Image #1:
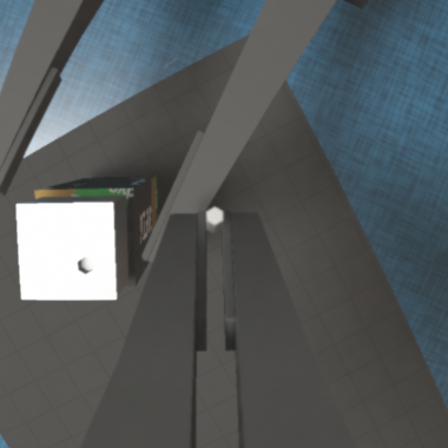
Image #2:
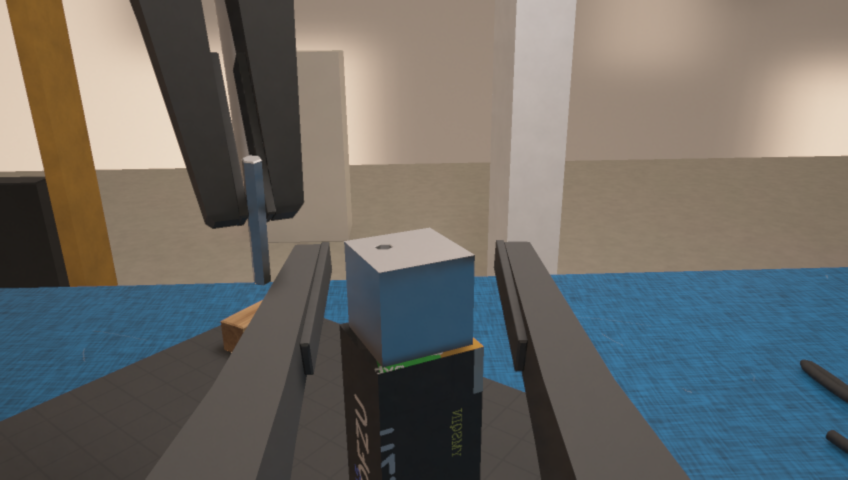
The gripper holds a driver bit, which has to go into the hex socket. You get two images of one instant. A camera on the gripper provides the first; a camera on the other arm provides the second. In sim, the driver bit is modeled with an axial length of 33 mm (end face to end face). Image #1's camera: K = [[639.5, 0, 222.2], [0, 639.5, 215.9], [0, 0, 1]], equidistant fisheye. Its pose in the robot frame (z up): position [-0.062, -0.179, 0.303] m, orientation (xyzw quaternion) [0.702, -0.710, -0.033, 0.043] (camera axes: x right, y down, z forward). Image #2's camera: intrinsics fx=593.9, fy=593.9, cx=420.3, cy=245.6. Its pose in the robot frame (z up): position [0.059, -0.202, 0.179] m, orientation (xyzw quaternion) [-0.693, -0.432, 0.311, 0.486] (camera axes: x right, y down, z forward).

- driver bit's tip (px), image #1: [213, 225]
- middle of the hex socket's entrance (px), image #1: [85, 265]
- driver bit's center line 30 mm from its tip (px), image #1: [214, 217]
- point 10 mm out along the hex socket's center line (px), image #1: [78, 272]
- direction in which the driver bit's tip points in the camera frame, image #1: [-0.03, 0.08, 1.00]
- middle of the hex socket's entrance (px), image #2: [383, 246]
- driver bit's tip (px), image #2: [262, 281]
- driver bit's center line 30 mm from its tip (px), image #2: [252, 171]
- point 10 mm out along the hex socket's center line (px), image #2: [382, 214]
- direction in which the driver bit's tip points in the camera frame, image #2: [-0.06, 0.87, 0.50]
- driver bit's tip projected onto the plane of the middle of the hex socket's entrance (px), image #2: [262, 283]
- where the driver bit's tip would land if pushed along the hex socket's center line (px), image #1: [213, 225]

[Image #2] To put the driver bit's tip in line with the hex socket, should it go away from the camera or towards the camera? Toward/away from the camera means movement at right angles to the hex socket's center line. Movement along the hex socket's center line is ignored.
away

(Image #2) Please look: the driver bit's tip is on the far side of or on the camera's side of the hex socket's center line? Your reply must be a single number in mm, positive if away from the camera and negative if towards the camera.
-22

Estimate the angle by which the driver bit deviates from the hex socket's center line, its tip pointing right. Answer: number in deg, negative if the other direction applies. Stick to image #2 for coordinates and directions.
-2

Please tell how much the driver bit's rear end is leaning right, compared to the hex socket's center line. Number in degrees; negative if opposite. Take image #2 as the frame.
2

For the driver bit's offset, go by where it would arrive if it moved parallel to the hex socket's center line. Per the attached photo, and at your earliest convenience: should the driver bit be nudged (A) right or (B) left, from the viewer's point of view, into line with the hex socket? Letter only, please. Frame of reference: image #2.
A

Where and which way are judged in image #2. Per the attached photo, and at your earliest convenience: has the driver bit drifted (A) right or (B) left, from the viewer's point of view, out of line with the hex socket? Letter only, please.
B

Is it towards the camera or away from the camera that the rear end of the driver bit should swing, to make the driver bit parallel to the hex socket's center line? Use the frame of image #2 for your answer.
away

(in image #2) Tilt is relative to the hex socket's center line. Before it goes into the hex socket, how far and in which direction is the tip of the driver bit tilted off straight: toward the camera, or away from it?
11° away from the camera

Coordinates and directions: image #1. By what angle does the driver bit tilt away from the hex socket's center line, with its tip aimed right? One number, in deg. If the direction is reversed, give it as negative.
-1

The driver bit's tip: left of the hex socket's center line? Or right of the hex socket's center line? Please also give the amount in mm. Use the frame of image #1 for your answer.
right, 38 mm

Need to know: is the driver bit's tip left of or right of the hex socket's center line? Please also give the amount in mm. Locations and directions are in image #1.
right, 38 mm
